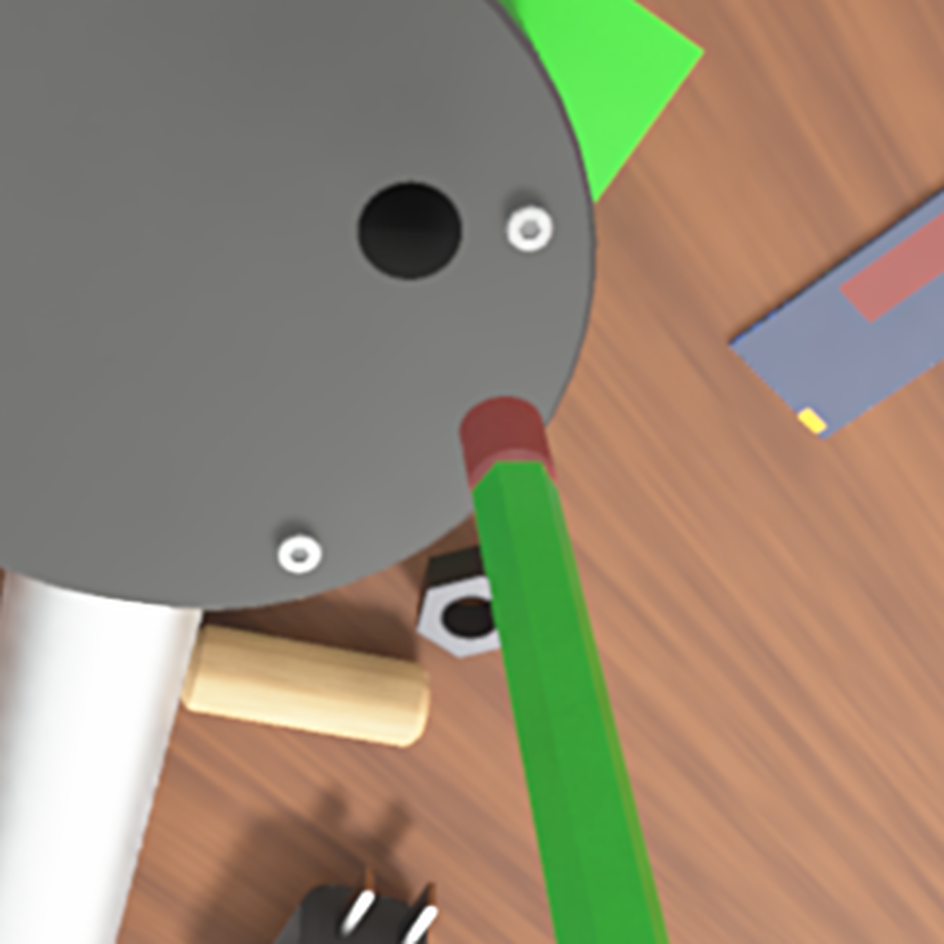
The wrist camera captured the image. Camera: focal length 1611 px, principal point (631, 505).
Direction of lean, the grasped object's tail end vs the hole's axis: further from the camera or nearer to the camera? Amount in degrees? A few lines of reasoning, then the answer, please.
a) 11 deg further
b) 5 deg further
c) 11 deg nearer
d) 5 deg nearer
Leading end at (499, 422)
50 mm back along its center line: (600, 882)
If it were straight, that would be at (598, 788)
The difference has a component of 101.5 px further from the camera
At about 10.85 px/mm, that's 101.5 / 10.85 = 9.4 mm
Its tail end leans asin(9.4 / 50) = 11° that way, so its leading end points nearer to the camera
Answer: a
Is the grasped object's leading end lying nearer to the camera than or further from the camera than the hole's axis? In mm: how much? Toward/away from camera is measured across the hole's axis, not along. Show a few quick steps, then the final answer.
Leading end at (499, 422), hole at (410, 231)
Gap along the axis ≈ 38.7 mm
Pushed straight in, it lands at (454, 255)
Its miss has a component of 33.3 px further from the camera
Scale that way ≈ 8.5 px/mm
Offset = 33.3 / 8.5 = 3.9 mm
Answer: further, 3.9 mm
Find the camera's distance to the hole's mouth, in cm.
18.0 cm
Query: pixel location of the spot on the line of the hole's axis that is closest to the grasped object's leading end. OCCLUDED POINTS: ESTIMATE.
(446, 395)
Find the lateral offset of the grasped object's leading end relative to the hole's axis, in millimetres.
5.7 mm
